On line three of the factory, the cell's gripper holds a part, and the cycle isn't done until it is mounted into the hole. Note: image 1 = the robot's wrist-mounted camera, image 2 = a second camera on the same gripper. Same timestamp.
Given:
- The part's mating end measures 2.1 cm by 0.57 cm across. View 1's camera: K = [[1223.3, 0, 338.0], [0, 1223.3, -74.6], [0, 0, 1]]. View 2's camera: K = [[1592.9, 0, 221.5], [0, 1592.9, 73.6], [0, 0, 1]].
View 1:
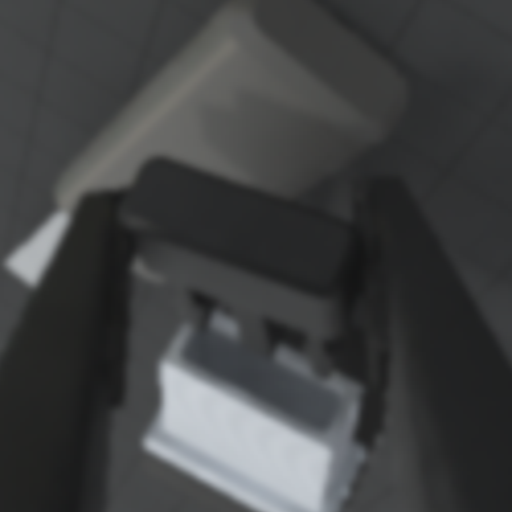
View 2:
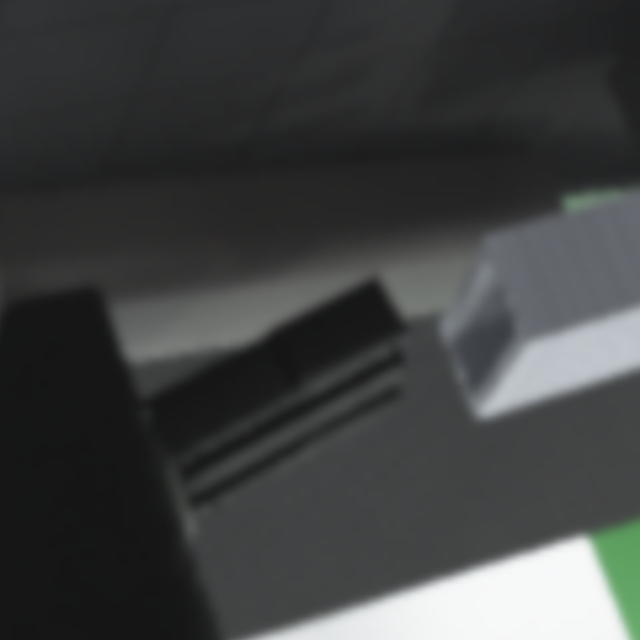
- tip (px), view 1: (267, 333)
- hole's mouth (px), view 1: (262, 373)
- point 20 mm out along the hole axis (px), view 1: (268, 300)
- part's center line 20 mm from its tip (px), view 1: (252, 277)
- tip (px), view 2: (390, 341)
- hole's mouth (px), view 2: (480, 333)
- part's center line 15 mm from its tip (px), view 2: (237, 424)
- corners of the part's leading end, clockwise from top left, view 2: (376, 273), (412, 330), (403, 403), (371, 350)
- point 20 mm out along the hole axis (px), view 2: (259, 402)
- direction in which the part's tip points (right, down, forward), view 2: [0.88, -0.44, 0.18]
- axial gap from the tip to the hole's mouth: 7 mm
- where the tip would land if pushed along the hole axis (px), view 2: (471, 316)
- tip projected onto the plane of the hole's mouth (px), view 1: (264, 360)

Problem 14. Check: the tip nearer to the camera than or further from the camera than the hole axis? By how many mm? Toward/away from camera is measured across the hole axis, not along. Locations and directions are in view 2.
further, 1 mm

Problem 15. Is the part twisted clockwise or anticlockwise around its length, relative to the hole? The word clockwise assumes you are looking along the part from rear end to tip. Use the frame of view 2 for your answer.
anticlockwise

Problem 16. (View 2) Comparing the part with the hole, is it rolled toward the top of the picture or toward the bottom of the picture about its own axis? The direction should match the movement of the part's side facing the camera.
up

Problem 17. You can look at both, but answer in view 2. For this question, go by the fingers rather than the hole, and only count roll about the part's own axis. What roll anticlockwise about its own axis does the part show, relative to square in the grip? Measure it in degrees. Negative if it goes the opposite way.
-25

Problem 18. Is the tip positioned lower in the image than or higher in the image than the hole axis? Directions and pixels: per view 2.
higher

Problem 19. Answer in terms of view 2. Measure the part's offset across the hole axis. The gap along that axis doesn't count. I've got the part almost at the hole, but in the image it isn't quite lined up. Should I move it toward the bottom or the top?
bottom

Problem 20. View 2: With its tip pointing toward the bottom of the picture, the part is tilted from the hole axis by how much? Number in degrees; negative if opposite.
-11
